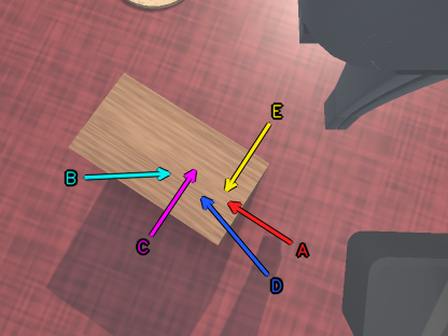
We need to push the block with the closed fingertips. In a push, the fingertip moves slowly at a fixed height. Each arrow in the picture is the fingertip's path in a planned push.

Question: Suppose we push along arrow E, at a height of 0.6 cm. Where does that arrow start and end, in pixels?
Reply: From [269, 124] to [226, 189]

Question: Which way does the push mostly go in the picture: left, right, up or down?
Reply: down

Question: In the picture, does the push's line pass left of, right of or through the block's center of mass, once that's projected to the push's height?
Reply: Right of it

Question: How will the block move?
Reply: It slides, and turns clockwise by about 30° (seen from above).
